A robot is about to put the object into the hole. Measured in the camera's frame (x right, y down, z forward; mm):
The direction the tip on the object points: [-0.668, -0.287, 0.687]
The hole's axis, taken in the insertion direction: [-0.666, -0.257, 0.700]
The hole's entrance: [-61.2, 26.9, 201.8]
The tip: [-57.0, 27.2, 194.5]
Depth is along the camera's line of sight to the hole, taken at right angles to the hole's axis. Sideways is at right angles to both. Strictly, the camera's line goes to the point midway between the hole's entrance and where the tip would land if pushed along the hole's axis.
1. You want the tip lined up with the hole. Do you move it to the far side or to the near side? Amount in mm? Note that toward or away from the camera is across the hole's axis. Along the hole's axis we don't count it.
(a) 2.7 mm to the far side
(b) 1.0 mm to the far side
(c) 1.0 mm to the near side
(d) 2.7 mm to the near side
a

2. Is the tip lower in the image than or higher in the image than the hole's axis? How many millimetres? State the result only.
0.2 mm higher

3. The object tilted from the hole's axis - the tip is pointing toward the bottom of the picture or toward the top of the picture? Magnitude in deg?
1 deg up

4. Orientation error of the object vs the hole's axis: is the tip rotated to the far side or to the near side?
near side
